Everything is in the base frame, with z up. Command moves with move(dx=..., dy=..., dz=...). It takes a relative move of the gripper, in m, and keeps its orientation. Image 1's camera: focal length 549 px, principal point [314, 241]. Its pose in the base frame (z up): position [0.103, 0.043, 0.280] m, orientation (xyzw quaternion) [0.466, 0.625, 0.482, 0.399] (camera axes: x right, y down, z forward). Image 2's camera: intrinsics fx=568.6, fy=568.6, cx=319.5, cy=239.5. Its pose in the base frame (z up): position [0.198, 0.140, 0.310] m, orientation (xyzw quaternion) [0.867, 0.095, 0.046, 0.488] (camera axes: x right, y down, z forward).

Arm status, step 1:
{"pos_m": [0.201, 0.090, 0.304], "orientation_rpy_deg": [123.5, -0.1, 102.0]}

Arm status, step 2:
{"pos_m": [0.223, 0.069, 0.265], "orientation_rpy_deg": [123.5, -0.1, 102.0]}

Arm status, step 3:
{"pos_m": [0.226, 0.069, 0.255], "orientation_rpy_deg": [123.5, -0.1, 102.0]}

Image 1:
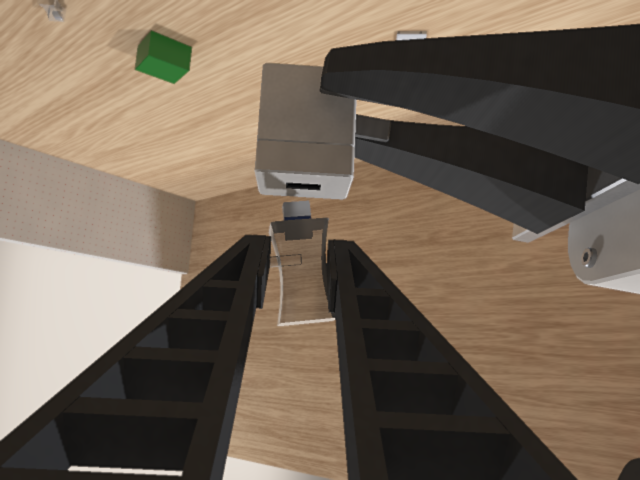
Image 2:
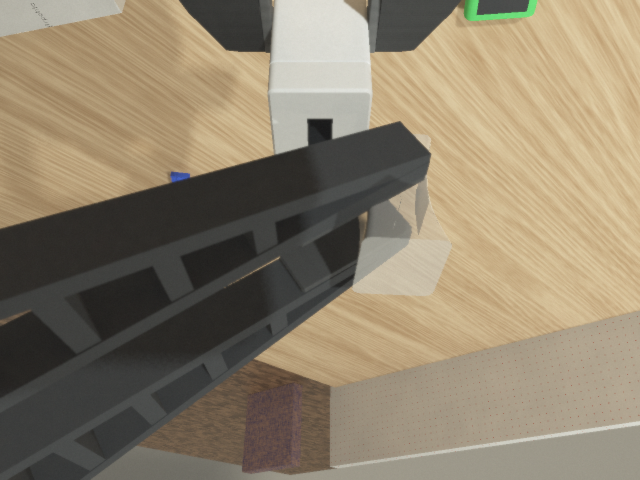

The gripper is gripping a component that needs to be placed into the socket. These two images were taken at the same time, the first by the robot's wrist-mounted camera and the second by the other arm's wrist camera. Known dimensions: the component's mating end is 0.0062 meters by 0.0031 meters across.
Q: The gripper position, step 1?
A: [0.201, 0.090, 0.304]
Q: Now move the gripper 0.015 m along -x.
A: move(dx=-0.015, dy=0.000, dz=0.000)
